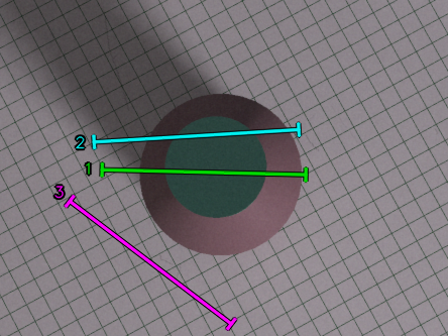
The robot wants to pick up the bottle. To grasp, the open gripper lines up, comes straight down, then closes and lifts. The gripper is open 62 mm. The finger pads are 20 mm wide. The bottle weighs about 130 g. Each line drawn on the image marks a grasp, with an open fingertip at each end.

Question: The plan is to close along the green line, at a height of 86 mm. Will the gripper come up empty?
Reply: No
